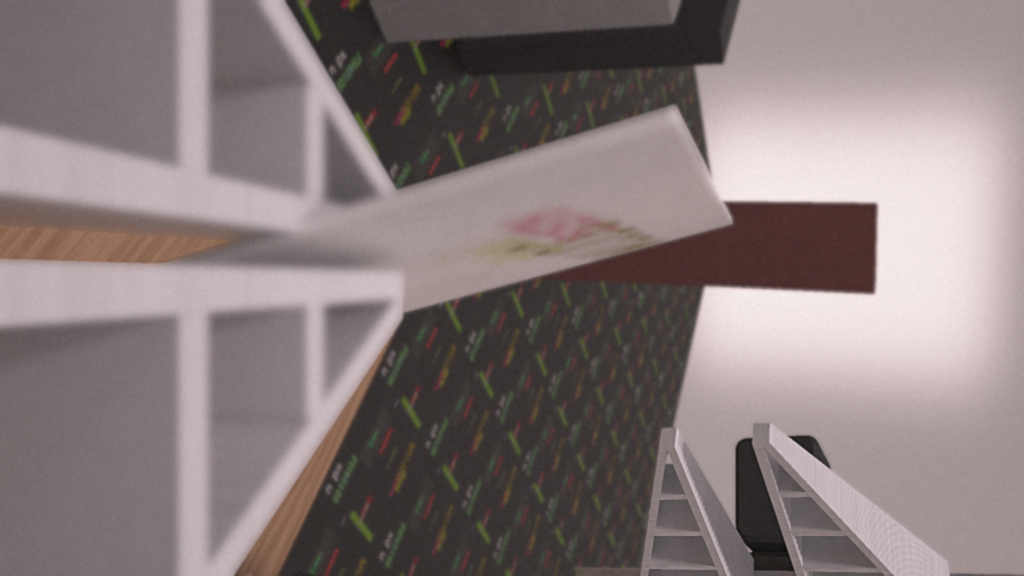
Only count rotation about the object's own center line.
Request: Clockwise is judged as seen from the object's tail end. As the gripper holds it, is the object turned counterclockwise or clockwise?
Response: Counterclockwise

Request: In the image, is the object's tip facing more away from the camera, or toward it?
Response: Away
